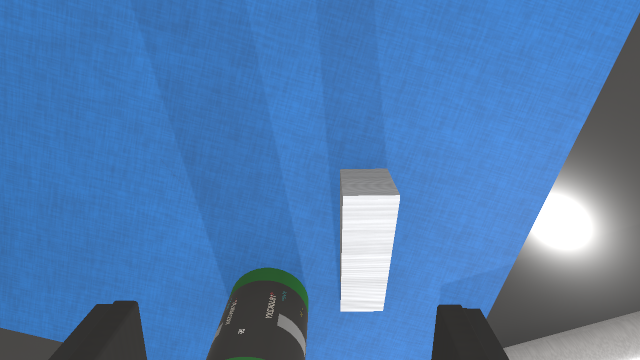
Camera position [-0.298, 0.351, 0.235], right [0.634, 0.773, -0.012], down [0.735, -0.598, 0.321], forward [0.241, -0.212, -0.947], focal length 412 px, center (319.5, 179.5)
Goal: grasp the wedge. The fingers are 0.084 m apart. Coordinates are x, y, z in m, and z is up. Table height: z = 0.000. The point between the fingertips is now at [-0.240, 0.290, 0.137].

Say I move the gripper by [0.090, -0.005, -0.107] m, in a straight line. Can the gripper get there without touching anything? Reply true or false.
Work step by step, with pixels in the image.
Path of the gripper's tip: [288, 340] to [396, 317]
Height above the table: 0.137 m to 0.030 m
After 0.091 m, a finger hits the bottle at [263, 341].
Answer: false
